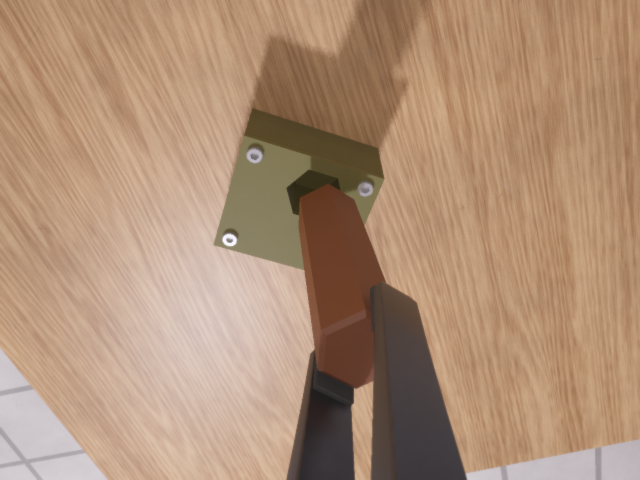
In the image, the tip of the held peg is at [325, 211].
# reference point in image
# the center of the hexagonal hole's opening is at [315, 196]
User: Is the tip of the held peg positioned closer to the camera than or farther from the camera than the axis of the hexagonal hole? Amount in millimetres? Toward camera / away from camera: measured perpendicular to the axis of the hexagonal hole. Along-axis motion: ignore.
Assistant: 0.9 mm farther
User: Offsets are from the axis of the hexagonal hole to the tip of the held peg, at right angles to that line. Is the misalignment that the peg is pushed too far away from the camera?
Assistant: Yes
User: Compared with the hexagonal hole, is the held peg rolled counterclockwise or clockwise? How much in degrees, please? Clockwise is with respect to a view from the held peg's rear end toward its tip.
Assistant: 16 degrees clockwise
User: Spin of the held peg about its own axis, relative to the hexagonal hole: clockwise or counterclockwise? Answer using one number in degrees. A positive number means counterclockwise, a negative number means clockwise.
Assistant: -16
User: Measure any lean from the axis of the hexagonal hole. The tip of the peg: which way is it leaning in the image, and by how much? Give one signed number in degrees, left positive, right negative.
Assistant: 5°
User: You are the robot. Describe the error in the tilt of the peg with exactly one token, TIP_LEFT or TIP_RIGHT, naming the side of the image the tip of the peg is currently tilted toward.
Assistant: TIP_LEFT
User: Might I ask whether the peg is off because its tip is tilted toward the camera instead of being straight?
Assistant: No
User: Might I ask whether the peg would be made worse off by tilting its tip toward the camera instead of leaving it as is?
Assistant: No
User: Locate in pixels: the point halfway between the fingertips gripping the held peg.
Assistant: [361, 325]
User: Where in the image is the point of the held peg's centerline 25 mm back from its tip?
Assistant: [333, 241]
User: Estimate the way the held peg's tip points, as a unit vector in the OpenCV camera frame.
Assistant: [-0.09, -0.43, 0.90]
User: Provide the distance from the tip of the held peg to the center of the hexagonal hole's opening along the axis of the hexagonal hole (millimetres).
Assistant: 10.0
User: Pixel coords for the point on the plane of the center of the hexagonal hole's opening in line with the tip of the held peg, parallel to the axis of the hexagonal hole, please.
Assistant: [325, 198]
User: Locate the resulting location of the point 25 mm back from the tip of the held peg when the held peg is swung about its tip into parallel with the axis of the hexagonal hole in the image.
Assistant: [326, 249]
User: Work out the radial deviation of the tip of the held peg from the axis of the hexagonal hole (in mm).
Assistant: 4.0
